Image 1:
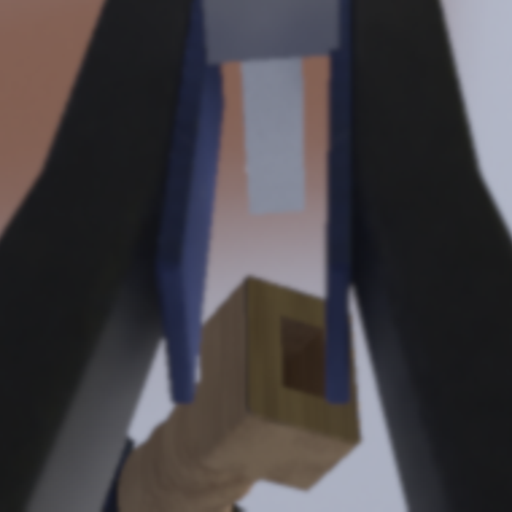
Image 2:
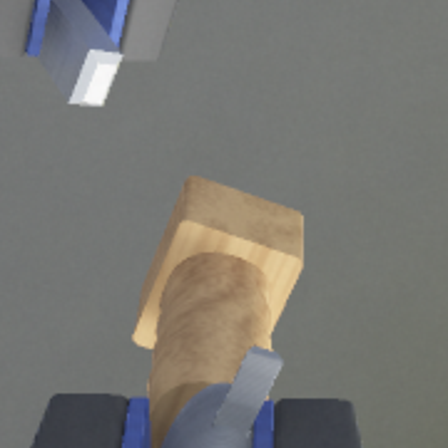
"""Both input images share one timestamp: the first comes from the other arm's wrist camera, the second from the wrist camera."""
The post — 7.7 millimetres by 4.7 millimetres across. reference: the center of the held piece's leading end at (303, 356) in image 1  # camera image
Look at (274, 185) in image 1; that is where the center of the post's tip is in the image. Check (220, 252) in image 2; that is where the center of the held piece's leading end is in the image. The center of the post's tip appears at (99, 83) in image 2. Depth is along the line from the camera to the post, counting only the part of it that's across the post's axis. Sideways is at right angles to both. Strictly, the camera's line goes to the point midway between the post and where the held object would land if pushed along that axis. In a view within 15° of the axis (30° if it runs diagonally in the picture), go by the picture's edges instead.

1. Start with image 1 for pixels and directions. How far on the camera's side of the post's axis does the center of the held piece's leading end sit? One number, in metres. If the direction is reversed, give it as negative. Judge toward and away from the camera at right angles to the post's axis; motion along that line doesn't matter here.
-0.0025
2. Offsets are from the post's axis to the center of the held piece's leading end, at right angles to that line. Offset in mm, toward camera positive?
-2.5 mm
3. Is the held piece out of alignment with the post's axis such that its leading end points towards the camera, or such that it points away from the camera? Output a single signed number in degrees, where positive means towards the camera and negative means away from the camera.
-1
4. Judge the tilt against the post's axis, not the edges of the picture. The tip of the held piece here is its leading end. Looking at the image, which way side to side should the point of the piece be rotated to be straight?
Left
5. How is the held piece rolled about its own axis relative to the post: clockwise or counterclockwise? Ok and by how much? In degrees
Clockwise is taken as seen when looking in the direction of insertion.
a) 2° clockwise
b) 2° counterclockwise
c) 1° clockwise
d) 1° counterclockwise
b
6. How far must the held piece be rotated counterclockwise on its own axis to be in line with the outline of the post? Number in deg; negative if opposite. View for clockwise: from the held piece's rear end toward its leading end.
-2
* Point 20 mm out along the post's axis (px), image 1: (279, 317)
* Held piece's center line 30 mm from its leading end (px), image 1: (167, 493)
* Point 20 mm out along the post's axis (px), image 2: (169, 178)
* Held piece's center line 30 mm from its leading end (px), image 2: (205, 419)
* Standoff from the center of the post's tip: 0.0307 m
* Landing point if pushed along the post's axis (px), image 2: (110, 101)
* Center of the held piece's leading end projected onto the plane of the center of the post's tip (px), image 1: (300, 162)
